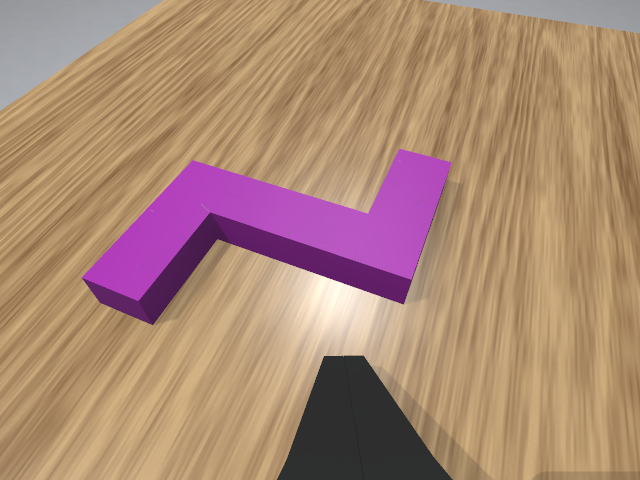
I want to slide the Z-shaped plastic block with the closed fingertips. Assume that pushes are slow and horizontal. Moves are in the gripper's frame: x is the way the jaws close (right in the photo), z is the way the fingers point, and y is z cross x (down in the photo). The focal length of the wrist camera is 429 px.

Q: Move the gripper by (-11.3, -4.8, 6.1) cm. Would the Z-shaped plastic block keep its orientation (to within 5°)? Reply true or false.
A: false
